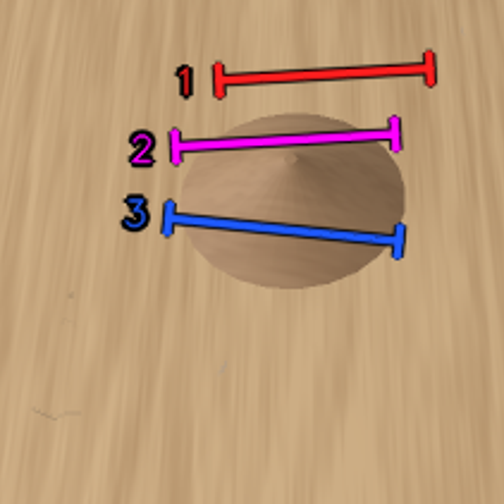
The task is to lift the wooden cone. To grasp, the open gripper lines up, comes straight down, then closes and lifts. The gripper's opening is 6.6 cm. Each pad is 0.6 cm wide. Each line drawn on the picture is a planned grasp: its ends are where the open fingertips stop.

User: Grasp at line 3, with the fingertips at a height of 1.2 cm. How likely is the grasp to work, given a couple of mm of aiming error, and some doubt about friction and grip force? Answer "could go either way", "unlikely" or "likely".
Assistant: unlikely
